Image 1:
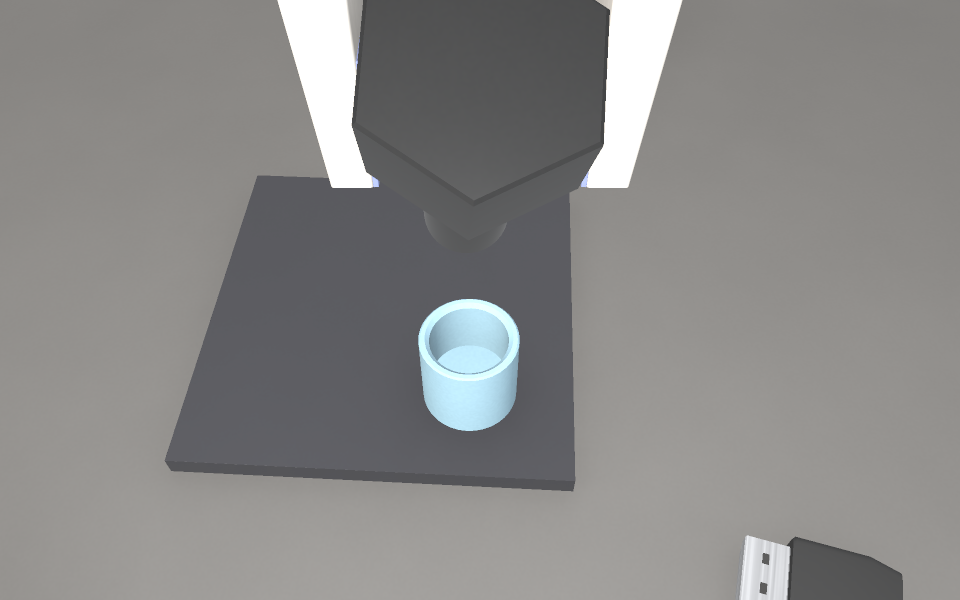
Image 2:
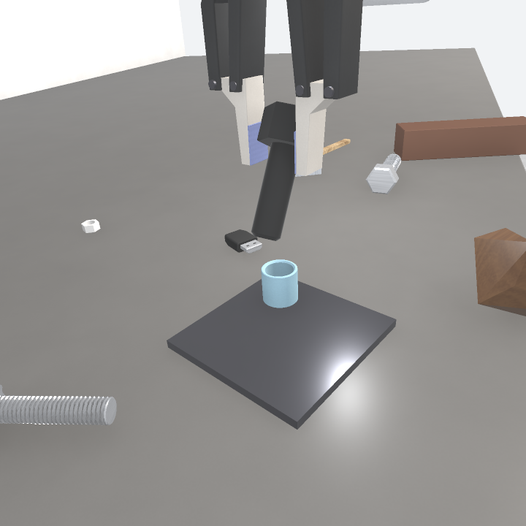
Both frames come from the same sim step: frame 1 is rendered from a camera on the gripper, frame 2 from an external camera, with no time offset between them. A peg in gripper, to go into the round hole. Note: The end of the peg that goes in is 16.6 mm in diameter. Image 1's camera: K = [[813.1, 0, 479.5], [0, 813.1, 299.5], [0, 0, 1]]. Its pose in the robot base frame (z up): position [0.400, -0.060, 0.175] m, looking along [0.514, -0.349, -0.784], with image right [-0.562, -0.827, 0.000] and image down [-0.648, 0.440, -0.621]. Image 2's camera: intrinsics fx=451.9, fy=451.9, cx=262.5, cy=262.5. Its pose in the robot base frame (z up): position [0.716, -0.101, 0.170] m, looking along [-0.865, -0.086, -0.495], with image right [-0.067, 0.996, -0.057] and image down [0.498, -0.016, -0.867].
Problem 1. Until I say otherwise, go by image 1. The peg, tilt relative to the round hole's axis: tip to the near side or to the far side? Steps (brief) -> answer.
If it were straight, the peg would be seen about 44° from end-on
It's seen about 14° from end-on
Its top leans 44 - 14 = 30° to the near side, so its tip points to the far side
Answer: Far side
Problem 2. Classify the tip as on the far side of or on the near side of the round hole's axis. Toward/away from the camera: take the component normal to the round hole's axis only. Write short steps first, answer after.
Image 1: tip at (465, 214), round hole at (468, 337)
Image 2: tip at (265, 238), round hole at (279, 268)
Let g be the gap along the axis, d the offset away from image 1's camera, and s the offset to the right in image 1
s ≈ -0.1 mm
In image 1 it looks 24.4 mm out along the axis: 0.58 g + 0.81 d = 24.4
In image 2 it looks 16.5 mm out along the axis: 0.86 g - 0.41 d + 0.3 s = 16.5
Solving: g = 25.0 mm, d = 12.2 mm
Answer: Far side
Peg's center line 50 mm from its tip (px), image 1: (476, 125)
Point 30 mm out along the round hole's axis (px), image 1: (467, 241)
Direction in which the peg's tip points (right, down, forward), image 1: [-0.05, 0.14, 0.99]
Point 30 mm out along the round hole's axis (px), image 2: (277, 222)
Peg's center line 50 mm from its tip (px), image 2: (285, 148)
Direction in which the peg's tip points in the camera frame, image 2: [-0.23, 0.97, 0.07]
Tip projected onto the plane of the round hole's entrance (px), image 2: (267, 277)
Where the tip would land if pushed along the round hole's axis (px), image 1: (467, 293)
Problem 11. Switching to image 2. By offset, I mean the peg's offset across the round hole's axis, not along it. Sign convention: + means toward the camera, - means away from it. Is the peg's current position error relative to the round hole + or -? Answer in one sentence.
The error is +.
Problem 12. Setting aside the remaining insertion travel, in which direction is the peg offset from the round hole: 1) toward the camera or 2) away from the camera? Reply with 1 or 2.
1
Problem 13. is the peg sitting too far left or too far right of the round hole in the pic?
too far left
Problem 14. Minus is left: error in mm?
-7.2 mm
